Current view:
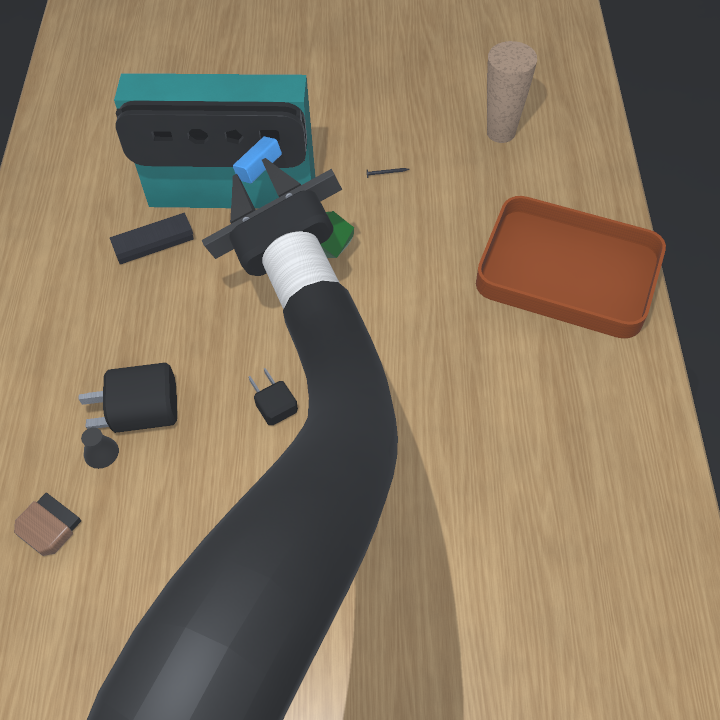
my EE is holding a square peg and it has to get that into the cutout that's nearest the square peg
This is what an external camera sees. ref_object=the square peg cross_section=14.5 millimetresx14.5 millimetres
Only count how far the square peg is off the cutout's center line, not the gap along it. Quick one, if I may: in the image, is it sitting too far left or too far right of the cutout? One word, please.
right
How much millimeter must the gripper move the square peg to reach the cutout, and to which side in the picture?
3.1 mm to the left
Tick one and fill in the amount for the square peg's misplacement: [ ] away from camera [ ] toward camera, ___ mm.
Away from camera, 2.0 mm
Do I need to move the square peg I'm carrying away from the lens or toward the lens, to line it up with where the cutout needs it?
I need to move it toward the lens.
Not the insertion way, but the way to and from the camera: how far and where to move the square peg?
2.0 mm closer to the camera
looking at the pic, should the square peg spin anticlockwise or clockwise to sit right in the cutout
clockwise
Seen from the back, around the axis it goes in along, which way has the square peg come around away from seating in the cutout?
Counterclockwise
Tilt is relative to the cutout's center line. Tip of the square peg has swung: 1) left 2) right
2
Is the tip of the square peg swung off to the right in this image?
Yes.
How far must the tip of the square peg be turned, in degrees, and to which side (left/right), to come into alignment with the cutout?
32 degrees, left
